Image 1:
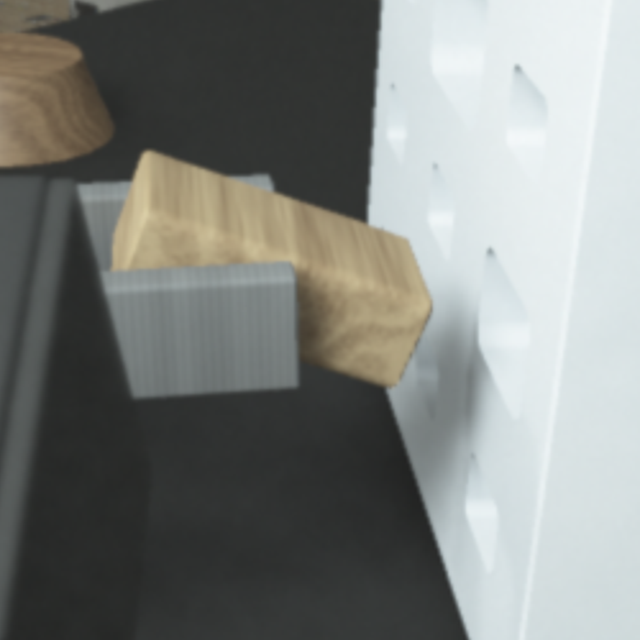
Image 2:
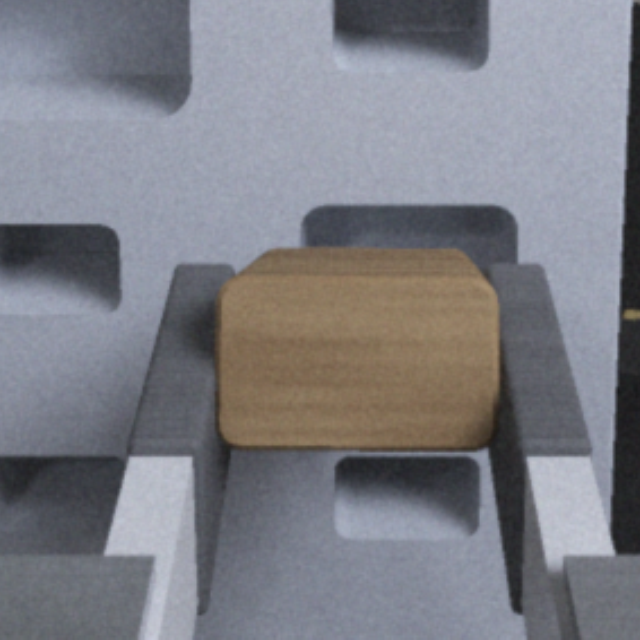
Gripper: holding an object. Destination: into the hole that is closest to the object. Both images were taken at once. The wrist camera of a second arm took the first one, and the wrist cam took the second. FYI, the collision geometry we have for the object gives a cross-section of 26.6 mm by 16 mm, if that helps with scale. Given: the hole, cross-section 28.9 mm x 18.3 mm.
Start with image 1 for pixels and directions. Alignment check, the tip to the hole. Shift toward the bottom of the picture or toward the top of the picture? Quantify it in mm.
3.2 mm down
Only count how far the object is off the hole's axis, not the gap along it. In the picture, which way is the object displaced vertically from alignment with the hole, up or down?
Up
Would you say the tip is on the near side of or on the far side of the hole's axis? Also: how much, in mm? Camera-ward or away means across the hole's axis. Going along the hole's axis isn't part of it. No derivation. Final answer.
5.0 mm to the far side
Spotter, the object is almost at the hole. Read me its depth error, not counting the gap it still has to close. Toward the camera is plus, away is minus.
-5.0 mm
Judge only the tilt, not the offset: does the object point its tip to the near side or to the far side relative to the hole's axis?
Far side
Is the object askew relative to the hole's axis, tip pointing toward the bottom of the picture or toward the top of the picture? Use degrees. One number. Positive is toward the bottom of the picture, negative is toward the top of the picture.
17.6
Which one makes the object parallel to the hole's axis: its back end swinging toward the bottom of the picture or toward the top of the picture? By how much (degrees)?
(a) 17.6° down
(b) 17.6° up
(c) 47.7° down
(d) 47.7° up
a
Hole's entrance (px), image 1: (502,331)
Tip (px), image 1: (402,311)
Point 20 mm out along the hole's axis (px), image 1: (374,332)
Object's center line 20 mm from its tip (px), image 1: (283,273)
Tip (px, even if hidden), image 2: (364,313)
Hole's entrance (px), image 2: (408,269)
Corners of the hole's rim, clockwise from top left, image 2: (299,204), (518,204), (515,333), (301,333)
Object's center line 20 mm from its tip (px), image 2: (361,332)
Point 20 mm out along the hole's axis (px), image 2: (414,337)
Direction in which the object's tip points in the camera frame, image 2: [0.02, 0.11, 0.99]
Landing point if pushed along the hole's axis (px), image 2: (364,265)
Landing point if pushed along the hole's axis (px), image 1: (493,310)
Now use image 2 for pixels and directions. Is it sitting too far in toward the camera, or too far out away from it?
Too far in toward the camera
